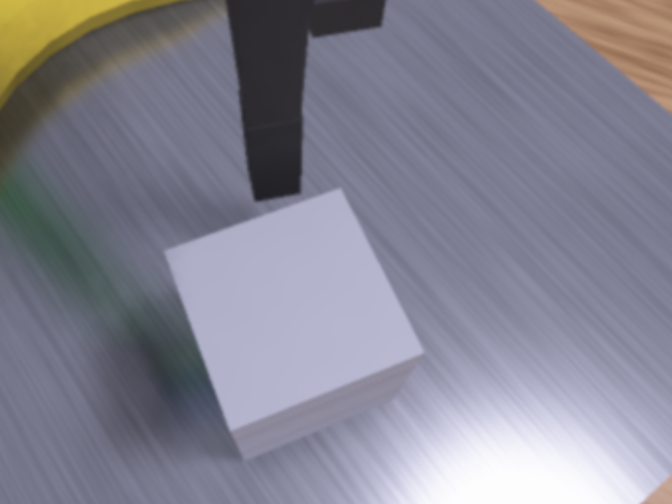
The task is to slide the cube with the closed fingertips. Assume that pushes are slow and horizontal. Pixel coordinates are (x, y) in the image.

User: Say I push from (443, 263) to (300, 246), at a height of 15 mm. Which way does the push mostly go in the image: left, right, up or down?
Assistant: left

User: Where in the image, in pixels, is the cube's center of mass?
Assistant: (289, 332)

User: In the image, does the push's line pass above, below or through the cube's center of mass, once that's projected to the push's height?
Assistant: Above it

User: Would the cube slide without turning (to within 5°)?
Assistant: No
